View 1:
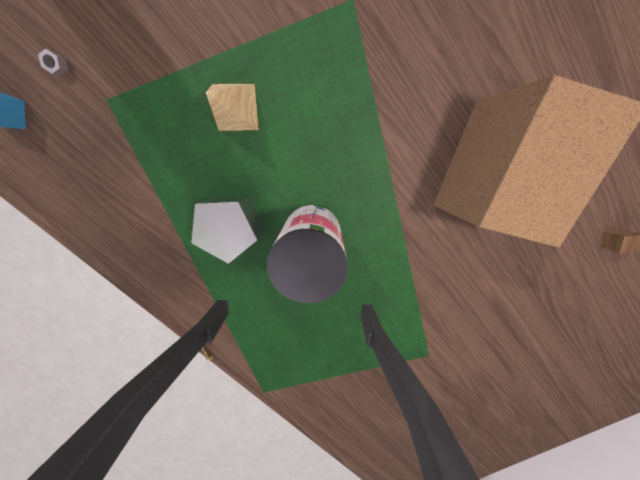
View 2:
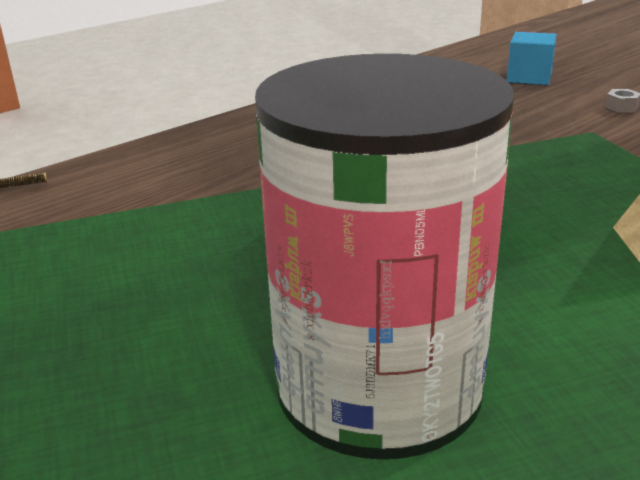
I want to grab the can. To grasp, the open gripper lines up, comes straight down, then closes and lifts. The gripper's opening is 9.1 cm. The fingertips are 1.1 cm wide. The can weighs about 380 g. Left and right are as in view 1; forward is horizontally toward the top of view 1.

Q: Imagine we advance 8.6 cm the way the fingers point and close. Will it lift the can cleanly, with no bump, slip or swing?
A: Yes.
